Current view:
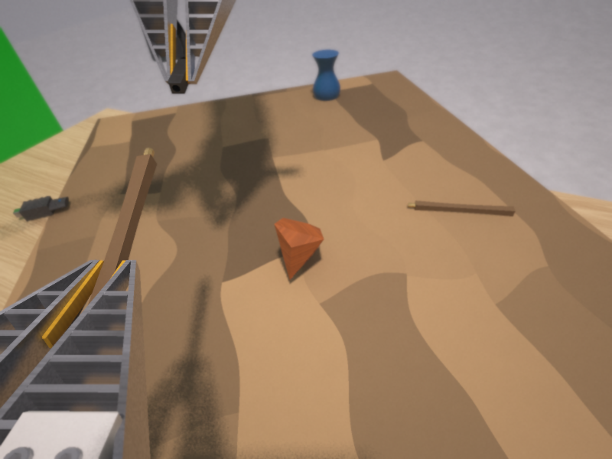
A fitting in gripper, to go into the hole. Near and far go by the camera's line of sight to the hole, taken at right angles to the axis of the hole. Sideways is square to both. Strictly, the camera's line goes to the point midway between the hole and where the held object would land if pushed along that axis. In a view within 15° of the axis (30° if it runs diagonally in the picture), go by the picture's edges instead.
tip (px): [149, 151]
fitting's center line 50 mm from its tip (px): [119, 248]
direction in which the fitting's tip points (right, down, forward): [-0.07, -0.79, 0.60]
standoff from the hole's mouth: 48.6 mm
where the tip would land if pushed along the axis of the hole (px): [176, 88]
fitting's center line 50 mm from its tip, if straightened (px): [108, 248]
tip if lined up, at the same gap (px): [149, 151]

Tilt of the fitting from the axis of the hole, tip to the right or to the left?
left

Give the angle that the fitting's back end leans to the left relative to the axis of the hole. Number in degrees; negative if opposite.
-4

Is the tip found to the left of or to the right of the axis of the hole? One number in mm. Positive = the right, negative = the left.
0.0
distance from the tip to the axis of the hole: 0.1 mm
